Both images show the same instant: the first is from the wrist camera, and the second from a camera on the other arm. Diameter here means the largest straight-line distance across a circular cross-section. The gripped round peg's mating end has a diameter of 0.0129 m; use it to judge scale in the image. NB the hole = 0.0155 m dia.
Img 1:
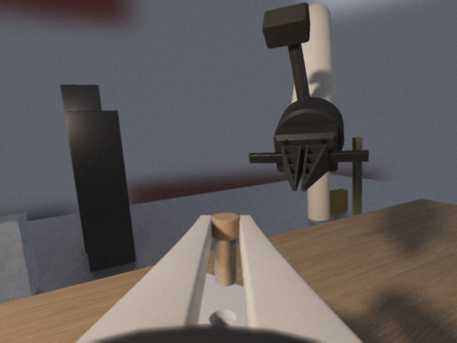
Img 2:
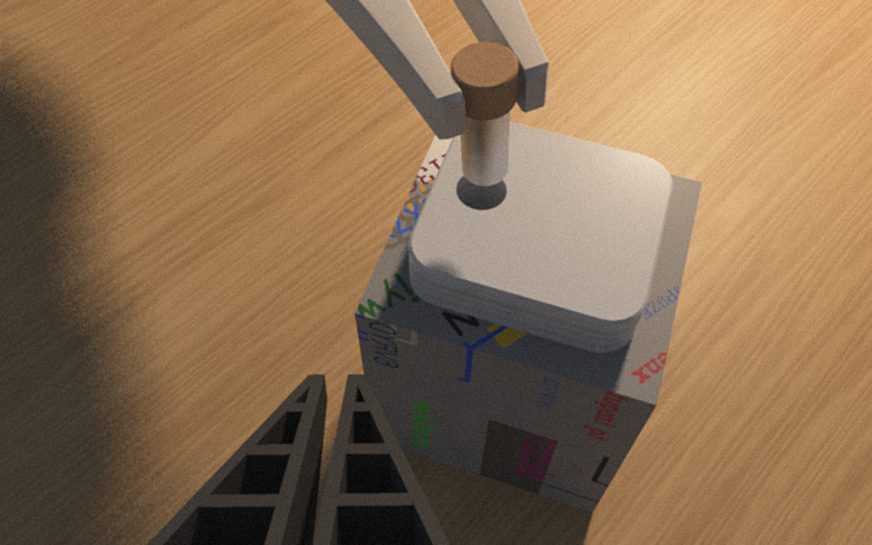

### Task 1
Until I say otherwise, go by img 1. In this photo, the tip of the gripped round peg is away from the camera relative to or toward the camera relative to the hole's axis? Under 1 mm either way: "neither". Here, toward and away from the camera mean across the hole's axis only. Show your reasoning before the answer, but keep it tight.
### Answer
Img 1: leading end at [225, 280], hole at [222, 318]
Img 2: leading end at [485, 167], hole at [481, 189]
Let g be the gap along the axis, d the offset away from img 1's camera, and s the offset to the right in img 1
s ≈ 3.4 mm
In img 1 it looks 19.5 mm out along the axis: 0.81 g + 0.58 d - 0.01 s = 19.5
In img 2 it looks 6.2 mm out along the axis: 0.63 g - 0.67 d - 0.4 s = 6.2
Solving: g = 19.2 mm, d = 6.8 mm
Answer: Away

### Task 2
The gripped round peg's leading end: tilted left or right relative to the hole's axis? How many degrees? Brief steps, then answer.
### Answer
Leading end at [225, 280]
30 mm back along its center line: [225, 231]
If it were straight, that would be at [222, 231]
The difference has a component of 3.4 px right
At about 1.75 px/mm, that's 3.4 / 1.75 = 1.9 mm
Its top leans asin(1.9 / 30) = 4° that way, so its leading end points left
Answer: Left, 4°

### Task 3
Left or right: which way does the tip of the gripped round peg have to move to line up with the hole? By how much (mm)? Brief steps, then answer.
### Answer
Leading end at [225, 280], hole at [222, 318]
Gap along the axis ≈ 19.3 mm
Pushed straight in, it lands at [227, 310]
Its miss has a component of 5.9 px right
Scale that way ≈ 1.71 px/mm
Offset = 5.9 / 1.71 = 3.5 mm
Answer: Left, 3.5 mm
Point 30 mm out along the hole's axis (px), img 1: [218, 269]
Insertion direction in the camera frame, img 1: [0.07, 0.99, 0.15]
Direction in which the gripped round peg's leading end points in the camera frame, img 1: [0.00, 0.99, 0.16]
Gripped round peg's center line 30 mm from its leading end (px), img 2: [484, 90]
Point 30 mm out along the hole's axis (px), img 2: [487, 120]
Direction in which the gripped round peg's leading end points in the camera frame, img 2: [0.06, 0.53, 0.85]
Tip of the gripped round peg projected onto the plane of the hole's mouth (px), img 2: [481, 209]

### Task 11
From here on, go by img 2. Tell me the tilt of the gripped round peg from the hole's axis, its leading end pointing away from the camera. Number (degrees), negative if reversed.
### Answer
1
